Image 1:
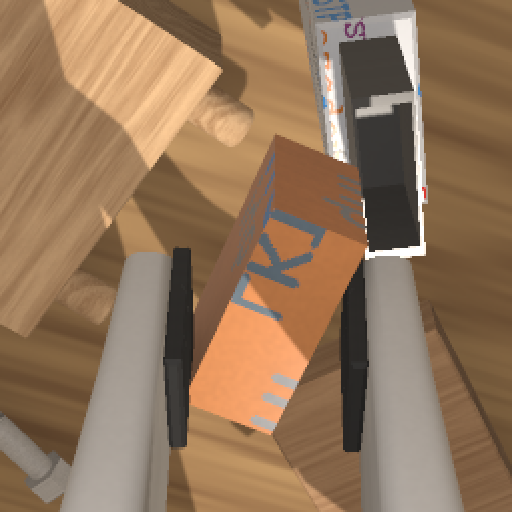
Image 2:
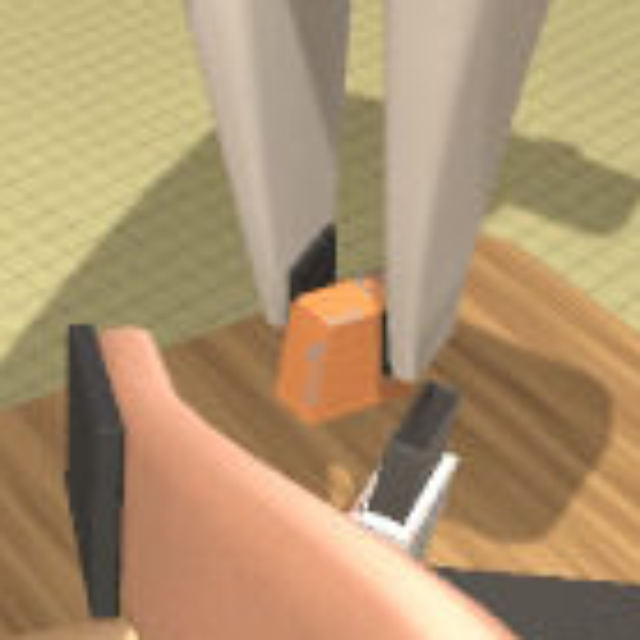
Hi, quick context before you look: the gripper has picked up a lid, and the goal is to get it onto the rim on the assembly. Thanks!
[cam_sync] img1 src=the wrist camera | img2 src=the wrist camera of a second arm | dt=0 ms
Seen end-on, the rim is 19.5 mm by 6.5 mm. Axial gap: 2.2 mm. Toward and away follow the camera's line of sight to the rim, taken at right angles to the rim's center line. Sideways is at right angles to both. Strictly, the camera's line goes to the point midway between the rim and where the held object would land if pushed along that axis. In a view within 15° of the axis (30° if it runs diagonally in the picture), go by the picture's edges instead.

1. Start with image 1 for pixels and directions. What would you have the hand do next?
Swing the lid's rear end 5 degrees away from the camera, pivoting on its leading end. Roll it 30 degrees counterclockwise, as seen from its rear end. Move the lid 13 mm right and 4 mm towards the camera. Then guide it straight on.

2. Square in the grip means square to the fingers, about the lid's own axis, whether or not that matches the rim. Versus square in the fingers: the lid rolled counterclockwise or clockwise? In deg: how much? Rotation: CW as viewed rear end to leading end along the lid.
clockwise, 23 degrees
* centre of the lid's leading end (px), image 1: [274, 240]
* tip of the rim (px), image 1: [389, 179]
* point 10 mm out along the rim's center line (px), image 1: [400, 223]
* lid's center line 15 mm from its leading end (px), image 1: [272, 303]
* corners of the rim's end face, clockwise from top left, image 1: [351, 98], [414, 90], [425, 254], [366, 261]
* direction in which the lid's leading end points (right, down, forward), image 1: [0.03, -0.46, 0.89]
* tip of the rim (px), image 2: [426, 417]
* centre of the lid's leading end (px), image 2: [345, 394]
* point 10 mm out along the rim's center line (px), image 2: [439, 373]
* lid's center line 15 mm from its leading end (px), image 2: [362, 320]
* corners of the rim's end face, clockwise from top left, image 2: [427, 378], [464, 392], [424, 458], [386, 443]
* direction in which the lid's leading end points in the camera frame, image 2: [-0.02, 0.78, 0.62]
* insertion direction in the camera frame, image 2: [-0.01, 0.72, 0.69]
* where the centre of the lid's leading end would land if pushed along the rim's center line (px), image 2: [343, 403]
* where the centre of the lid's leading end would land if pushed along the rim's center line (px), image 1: [273, 230]

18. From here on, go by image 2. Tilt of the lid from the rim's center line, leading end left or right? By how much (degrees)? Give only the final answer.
right, 1 degree

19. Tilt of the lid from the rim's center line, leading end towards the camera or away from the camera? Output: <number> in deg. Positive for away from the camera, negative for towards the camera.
-5

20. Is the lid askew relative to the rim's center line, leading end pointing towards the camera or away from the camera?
towards
